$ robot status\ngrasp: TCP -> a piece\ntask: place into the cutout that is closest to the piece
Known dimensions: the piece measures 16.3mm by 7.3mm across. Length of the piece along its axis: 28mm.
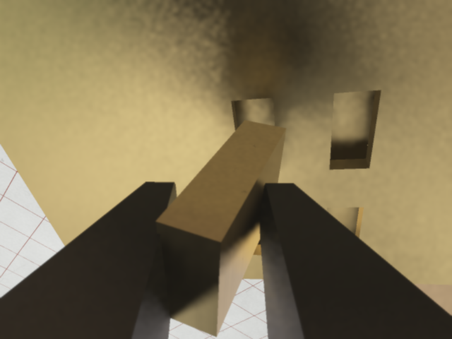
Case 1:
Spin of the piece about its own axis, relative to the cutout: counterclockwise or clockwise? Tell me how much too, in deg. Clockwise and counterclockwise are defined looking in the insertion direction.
9.0 degrees clockwise

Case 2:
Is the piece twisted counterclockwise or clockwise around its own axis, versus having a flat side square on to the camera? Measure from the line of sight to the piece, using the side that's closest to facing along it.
Counterclockwise

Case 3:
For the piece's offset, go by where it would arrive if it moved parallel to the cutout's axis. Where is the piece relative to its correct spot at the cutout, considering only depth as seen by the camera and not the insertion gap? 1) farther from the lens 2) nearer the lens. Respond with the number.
1

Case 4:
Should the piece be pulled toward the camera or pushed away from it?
pulled

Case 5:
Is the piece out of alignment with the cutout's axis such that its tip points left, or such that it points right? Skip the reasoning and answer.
Right

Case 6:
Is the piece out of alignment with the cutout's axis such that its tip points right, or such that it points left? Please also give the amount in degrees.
14.5 degrees right

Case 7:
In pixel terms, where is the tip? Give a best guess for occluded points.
[260, 165]

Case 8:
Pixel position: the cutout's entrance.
[255, 138]

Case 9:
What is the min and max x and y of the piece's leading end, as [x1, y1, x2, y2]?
[238, 120, 286, 205]

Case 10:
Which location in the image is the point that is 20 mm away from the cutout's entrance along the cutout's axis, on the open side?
[248, 206]

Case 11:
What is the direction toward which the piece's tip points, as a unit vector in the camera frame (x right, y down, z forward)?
[0.37, -0.49, 0.79]

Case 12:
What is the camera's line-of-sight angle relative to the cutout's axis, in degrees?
31.2

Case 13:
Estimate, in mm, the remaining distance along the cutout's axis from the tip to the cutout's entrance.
8 mm

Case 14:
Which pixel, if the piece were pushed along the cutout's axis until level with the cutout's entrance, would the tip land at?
[262, 141]

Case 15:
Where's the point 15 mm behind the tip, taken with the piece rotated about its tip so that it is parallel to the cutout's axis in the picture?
[256, 225]
